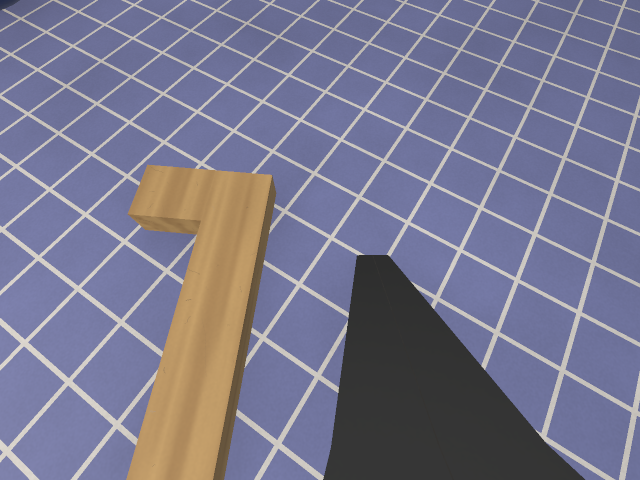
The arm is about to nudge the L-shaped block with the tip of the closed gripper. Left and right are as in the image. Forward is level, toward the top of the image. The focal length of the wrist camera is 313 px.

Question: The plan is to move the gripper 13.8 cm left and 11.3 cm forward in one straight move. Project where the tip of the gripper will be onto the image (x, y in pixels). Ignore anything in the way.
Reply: (45, 26)

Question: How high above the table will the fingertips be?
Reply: 0.4 cm

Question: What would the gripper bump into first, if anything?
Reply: The L-shaped block
